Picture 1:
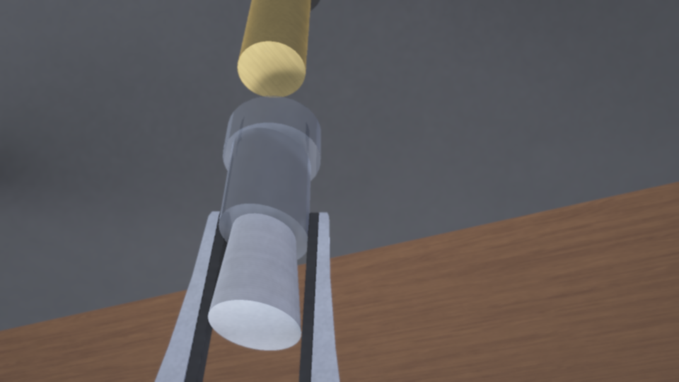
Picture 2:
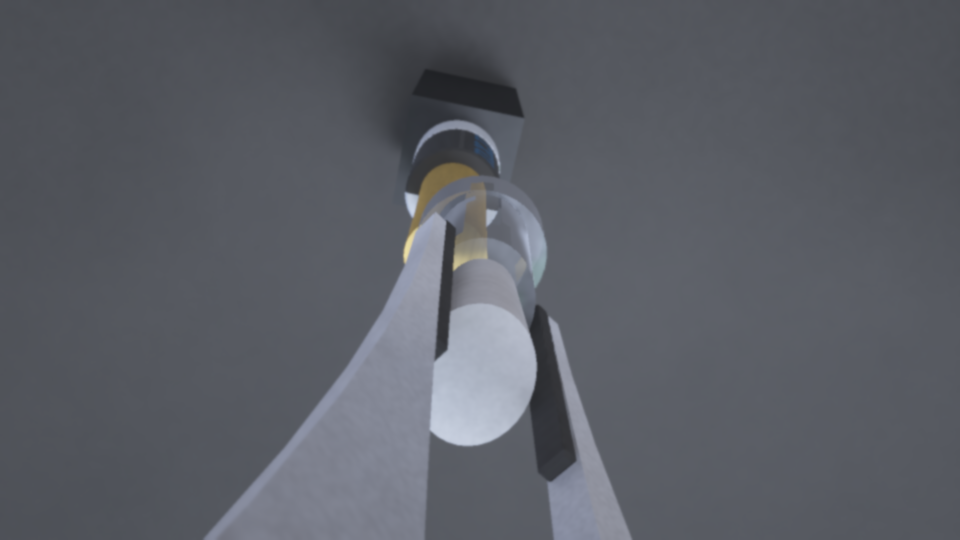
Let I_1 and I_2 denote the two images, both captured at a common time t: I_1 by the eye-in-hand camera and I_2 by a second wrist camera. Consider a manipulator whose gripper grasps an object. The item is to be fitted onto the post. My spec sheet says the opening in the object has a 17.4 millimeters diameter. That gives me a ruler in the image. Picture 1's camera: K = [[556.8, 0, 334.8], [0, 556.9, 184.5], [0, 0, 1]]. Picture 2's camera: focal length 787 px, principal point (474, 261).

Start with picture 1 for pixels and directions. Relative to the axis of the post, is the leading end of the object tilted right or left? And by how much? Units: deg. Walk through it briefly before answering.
Leading end at (274, 132)
50 mm back along its center line: (257, 307)
If it were straight, that would be at (253, 307)
The difference has a component of 4.4 px right
At about 5.33 px/mm, that's 4.4 / 5.33 = 0.8 mm
Its back end leans asin(0.8 / 50) = 1° that way, so its leading end points left
Answer: 1° left

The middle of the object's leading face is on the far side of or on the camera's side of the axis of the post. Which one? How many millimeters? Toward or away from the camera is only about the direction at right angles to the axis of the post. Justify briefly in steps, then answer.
Picture 1: leading end at (274, 132), post at (271, 70)
Picture 2: leading end at (480, 236), post at (445, 257)
Let g be the gap along the axis, d the offset away from picture 1's camera, and s the offset to the right in picture 1
s ≈ 2.8 mm
In picture 1 it looks 14.8 mm out along the axis: 0.58 g + 0.81 d - 0.01 s = 14.8
In picture 2 it looks -4.7 mm out along the axis: 0.35 g - 0.62 d - 0.7 s = -4.7
Solving: g = 10.8 mm, d = 10.5 mm
Answer: 10.5 mm to the far side
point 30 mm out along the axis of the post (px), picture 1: (259, 153)
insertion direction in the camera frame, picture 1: [0.01, -0.73, 0.68]
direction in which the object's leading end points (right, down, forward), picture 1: [-0.01, -0.73, 0.69]
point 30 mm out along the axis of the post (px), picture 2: (438, 320)
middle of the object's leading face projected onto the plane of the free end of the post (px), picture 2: (480, 218)
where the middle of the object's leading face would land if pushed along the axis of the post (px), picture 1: (278, 105)

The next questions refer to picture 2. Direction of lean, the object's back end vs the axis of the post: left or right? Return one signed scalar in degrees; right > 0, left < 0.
-1
